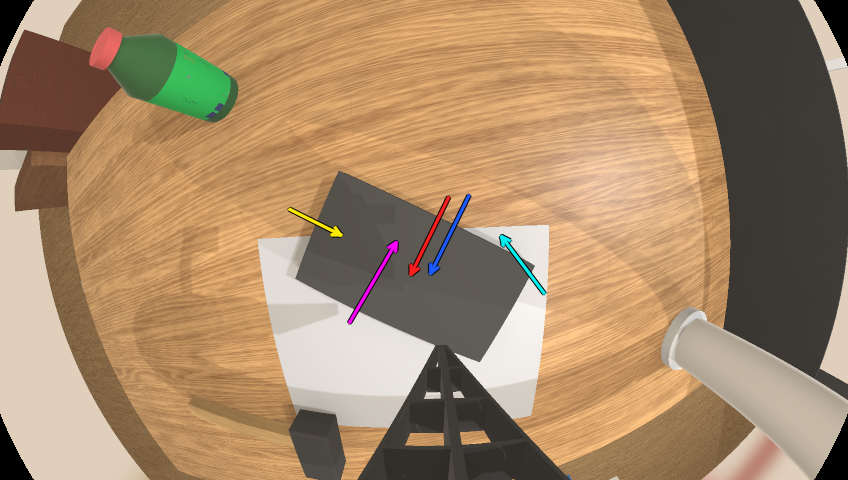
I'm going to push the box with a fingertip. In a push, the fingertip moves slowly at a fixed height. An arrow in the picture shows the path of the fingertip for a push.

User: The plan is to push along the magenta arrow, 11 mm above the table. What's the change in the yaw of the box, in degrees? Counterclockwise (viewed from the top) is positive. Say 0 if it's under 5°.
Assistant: -29
